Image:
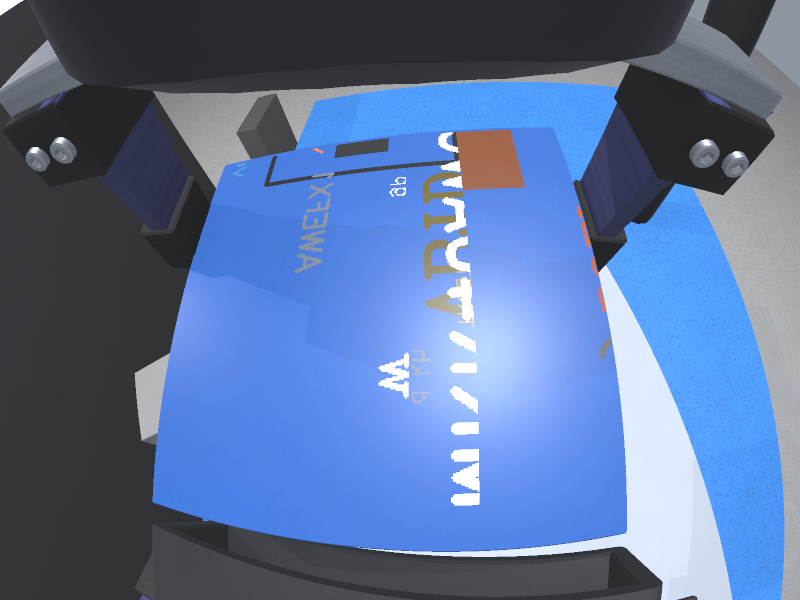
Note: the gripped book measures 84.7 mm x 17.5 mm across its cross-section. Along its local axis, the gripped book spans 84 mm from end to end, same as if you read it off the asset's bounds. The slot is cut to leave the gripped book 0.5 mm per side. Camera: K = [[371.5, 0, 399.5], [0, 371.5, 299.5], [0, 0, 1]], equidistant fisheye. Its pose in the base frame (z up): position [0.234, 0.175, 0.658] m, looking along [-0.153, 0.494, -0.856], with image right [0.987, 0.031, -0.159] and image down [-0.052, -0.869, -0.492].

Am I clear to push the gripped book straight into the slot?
No. Twist the gripped book 10.0 degrees clockwise, as seen from its back end. Then slide it straight in.
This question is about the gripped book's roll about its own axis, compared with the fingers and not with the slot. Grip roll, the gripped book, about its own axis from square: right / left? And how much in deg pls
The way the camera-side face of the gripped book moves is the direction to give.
left, 9.8 degrees
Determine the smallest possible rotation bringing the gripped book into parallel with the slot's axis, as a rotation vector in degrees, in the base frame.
[0, 0, 0]
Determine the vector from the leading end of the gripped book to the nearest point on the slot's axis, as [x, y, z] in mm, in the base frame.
[0.1, 0.0, -0.5]
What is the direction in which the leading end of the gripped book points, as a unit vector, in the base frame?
[0.00, -1.00, -0.09]
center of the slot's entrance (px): (368, 567)
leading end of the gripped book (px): (367, 536)
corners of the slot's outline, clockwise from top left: (171, 526), (228, 523), (609, 552), (635, 582)
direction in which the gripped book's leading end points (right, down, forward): [-0.02, 0.91, -0.41]
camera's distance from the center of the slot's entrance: 7.2 cm
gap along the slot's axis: 6.1 mm
